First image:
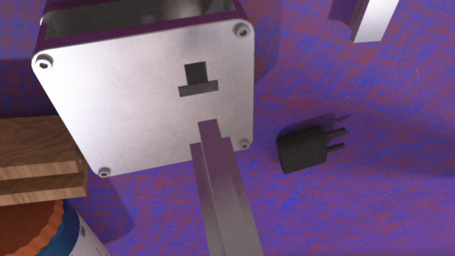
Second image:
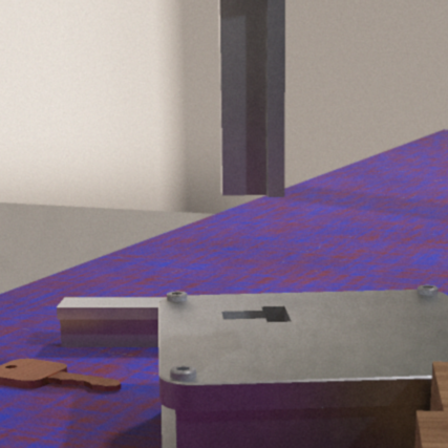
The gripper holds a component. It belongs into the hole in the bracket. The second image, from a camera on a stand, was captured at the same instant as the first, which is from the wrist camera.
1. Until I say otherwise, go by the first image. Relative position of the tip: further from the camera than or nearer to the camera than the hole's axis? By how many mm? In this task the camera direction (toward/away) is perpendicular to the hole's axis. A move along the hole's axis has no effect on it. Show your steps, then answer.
The first image: tip at (208, 134), hole at (197, 79)
The second image: tip at (251, 193), hole at (255, 314)
Let g be the gap along the axis, d the offset away from the first image's camera, and s the offset to the right in the first image
s ≈ -0.6 mm
In the first image it looks 21.1 mm out along the axis: 0.66 g + 0.76 d = 21.1
In the second image it looks 32.0 mm out along the axis: 0.97 g + 0.04 d + 0.24 s = 32.0
Solving: g = 33.2 mm, d = -1.1 mm
=> Nearer, 1.1 mm

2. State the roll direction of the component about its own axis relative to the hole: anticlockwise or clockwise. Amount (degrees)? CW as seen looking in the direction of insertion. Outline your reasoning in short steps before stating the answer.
Across its tip, its midline runs from (188, 138) to (229, 130)
Matched to the hole, that would run from (188, 138) to (229, 130)
So it's rolled about 0°
=> 0 deg

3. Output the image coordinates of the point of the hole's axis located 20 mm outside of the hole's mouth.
(204, 110)

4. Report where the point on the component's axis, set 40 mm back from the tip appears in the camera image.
(232, 232)

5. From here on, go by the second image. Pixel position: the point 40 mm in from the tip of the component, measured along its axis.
(250, 34)

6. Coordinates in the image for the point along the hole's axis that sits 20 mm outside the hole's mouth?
(254, 242)

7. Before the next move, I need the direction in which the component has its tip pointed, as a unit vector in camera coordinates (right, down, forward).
[0.01, 0.95, 0.31]

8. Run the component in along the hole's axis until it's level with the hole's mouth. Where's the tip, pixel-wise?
(252, 315)

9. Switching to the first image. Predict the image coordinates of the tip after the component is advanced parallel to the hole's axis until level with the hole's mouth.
(195, 77)
